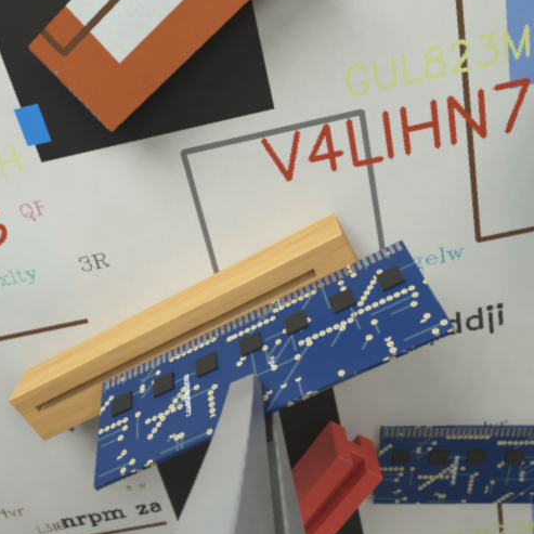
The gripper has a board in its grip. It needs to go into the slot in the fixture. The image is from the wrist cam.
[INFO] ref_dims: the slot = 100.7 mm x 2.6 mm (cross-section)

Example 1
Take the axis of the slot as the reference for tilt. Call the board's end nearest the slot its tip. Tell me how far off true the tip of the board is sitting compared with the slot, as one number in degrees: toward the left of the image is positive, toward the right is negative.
9°
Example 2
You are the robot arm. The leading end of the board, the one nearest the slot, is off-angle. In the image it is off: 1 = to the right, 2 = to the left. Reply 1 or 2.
2
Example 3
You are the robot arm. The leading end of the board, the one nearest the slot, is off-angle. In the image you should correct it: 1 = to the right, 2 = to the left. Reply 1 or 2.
1
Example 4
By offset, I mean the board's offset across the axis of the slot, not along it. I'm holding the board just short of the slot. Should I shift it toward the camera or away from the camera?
I should shift it away from the camera.
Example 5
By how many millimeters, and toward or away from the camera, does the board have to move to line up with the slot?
14.8 mm away from the camera.
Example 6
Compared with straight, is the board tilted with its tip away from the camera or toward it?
It's tilted with its tip toward the camera.
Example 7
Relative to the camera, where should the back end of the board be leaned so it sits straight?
Toward the camera
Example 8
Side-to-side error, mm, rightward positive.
22.0 mm
